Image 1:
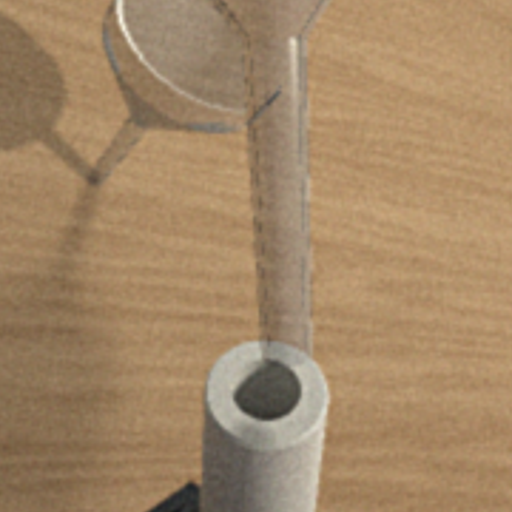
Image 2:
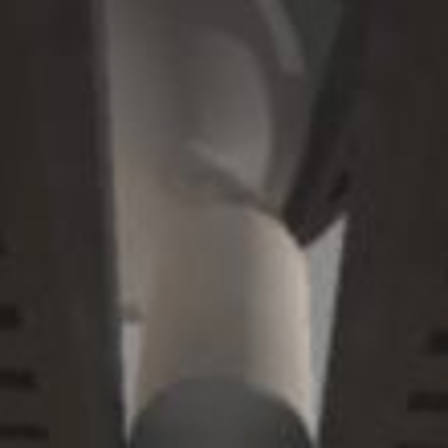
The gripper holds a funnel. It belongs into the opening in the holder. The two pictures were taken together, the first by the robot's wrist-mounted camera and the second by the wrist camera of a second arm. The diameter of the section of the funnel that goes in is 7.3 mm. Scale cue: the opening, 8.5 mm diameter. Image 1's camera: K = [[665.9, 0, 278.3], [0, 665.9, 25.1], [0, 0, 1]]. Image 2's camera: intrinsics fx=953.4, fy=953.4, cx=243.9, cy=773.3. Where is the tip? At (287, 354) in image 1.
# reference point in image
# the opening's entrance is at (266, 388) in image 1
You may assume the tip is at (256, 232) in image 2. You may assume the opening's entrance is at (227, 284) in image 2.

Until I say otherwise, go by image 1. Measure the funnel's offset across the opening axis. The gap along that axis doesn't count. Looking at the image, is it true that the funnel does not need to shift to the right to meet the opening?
Yes
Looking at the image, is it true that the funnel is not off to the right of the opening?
No
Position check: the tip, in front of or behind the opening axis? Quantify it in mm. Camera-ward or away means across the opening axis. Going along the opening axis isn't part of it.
2.0 mm in front
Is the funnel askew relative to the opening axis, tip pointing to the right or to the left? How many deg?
7 degrees right
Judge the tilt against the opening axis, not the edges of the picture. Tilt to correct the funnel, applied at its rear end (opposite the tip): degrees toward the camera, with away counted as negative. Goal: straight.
20°
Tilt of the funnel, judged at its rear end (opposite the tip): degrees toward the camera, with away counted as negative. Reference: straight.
-20°
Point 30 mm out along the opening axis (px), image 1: (282, 177)
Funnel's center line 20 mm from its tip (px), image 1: (279, 177)
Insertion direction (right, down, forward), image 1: [-0.06, 0.93, 0.37]
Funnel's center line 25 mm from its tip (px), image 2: (203, 187)
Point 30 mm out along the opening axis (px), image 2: (233, 141)
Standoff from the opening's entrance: 8.0 mm
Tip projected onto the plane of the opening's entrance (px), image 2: (256, 275)
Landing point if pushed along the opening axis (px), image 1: (282, 404)
